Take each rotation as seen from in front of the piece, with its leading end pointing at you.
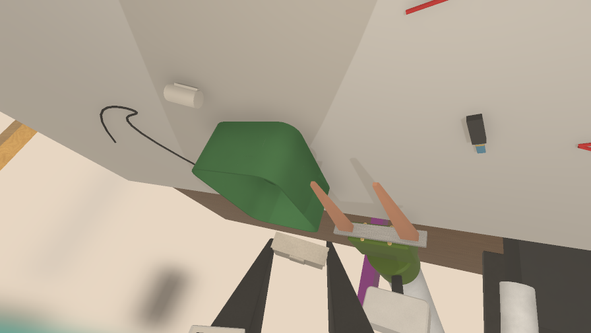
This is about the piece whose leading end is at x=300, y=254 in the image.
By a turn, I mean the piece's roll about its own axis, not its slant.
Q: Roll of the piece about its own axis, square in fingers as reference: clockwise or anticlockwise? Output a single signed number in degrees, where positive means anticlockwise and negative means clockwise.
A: 14
